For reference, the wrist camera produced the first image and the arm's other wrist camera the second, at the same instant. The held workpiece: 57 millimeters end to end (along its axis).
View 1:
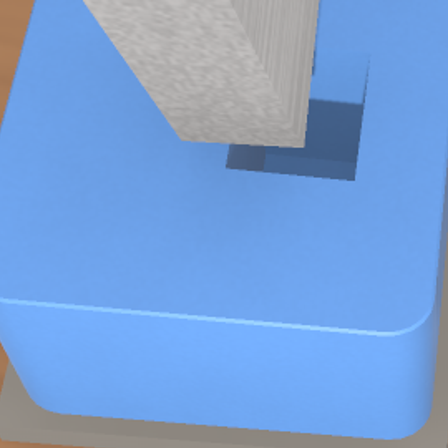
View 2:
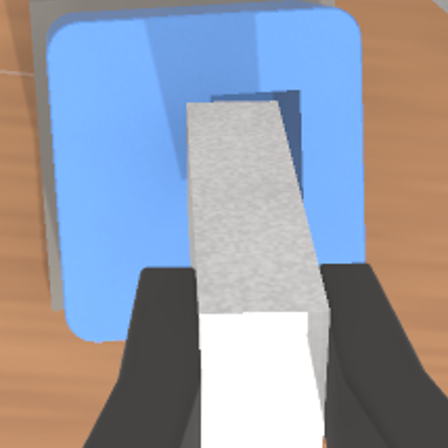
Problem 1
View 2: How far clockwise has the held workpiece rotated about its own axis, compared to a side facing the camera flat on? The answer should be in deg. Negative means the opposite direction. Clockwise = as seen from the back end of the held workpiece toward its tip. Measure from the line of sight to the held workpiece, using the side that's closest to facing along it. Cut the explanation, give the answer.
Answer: 7.6
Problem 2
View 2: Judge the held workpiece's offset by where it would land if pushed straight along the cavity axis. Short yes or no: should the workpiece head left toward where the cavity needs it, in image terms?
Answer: No
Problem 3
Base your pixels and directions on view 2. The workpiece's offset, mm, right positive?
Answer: -5.2 mm
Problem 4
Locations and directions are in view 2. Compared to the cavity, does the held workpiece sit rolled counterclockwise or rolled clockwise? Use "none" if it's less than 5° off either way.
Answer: none
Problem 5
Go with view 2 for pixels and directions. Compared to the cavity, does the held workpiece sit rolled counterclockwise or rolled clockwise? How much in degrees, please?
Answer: clockwise, 1.0°
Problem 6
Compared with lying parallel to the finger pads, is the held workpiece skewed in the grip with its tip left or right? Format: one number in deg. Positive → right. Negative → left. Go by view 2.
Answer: 0.0
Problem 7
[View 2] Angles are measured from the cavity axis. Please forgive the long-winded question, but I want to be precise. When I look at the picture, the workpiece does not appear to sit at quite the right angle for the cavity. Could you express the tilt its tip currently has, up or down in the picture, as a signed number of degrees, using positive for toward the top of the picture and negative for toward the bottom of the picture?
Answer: +15.3°
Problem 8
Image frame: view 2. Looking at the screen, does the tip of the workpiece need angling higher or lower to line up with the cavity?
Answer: Lower
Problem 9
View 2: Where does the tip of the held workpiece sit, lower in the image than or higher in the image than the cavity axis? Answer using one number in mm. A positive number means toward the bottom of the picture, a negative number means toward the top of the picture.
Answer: -0.4
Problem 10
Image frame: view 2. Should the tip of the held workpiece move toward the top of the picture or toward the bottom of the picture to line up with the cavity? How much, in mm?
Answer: down, 0.4 mm
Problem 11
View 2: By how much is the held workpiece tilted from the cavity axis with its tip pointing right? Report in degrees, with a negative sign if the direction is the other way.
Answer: 5.8
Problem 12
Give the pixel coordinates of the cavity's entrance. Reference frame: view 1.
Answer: (300, 108)
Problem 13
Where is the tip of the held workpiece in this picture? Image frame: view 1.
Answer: (251, 68)
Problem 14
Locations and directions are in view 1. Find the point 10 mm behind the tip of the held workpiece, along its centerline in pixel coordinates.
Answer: (227, 21)
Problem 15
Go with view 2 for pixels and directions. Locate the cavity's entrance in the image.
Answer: (257, 152)
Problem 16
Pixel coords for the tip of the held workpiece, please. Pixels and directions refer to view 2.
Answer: (231, 156)
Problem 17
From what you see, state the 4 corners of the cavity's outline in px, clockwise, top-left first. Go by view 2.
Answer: (210, 95), (300, 89), (303, 206), (215, 213)
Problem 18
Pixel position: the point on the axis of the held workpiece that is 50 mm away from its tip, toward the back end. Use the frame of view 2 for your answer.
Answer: (257, 347)
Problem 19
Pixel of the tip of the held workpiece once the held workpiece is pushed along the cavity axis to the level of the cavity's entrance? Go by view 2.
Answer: (225, 150)
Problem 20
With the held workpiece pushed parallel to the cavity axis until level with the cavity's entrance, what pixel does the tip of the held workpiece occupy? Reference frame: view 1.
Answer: (256, 99)
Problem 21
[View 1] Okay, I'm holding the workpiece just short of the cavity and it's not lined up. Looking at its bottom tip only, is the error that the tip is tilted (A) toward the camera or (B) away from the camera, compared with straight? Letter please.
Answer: B
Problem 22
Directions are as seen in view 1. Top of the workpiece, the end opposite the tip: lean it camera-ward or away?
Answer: Away
